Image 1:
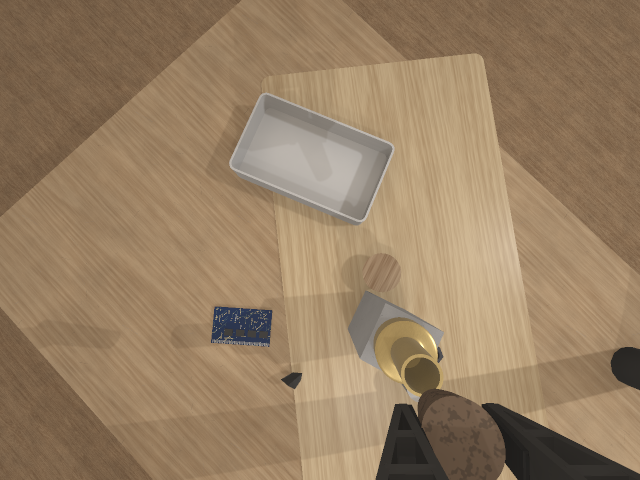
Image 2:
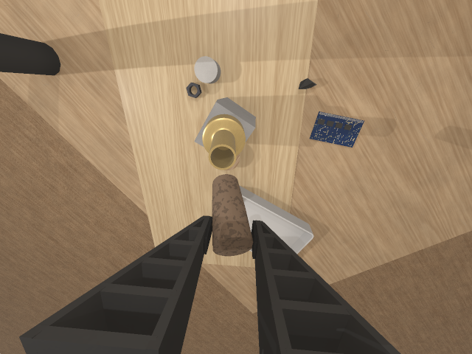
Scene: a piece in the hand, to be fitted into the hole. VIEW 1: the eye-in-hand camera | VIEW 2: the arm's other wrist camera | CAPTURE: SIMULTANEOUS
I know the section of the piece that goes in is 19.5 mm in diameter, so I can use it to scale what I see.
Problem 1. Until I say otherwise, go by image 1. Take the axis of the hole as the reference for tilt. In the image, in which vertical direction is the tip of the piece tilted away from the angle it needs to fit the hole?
Down
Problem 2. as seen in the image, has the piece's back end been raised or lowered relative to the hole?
it's been raised.
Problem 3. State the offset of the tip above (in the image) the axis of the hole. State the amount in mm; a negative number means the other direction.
+0.1
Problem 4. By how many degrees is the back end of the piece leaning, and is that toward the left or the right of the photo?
8°, toward the left.
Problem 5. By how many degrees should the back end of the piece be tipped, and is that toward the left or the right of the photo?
8°, toward the right.
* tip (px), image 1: (438, 411)
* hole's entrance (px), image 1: (422, 375)
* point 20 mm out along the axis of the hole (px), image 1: (432, 390)
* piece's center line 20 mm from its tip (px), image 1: (446, 421)
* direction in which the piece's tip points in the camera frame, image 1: [0.26, 0.40, 0.88]
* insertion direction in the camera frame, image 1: [0.13, 0.14, 0.98]
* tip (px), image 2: (225, 183)
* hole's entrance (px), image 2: (222, 157)
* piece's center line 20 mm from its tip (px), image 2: (228, 208)
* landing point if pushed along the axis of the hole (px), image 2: (226, 158)
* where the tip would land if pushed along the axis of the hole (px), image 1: (415, 375)
